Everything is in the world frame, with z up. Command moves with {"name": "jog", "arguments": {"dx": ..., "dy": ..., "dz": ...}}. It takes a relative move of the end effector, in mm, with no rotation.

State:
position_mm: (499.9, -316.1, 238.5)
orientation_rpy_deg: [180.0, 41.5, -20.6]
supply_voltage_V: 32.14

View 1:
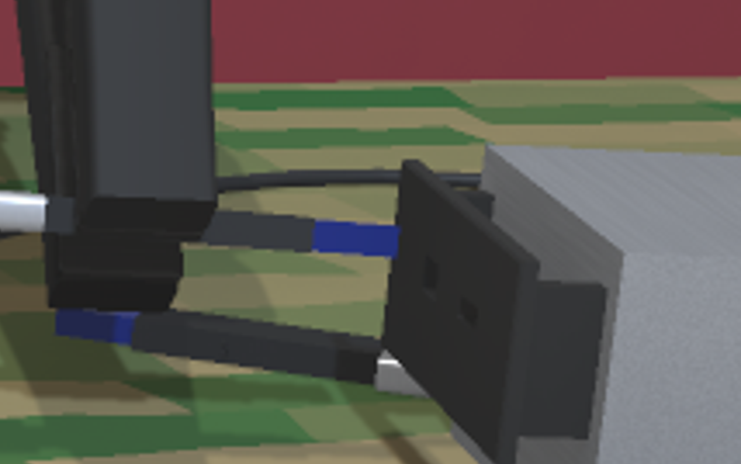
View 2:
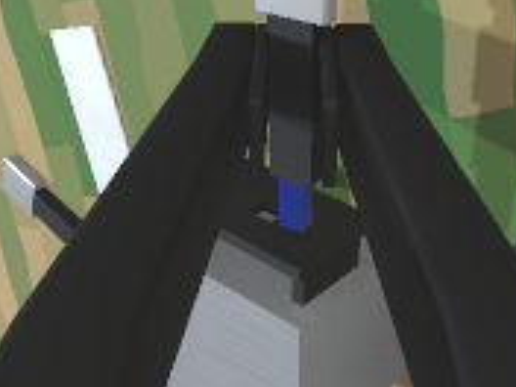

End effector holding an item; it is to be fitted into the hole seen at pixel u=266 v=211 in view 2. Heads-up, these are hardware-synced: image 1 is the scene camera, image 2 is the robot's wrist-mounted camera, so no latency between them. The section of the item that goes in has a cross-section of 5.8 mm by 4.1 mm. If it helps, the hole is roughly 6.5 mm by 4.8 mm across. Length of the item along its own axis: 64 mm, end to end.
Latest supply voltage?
32.14 V
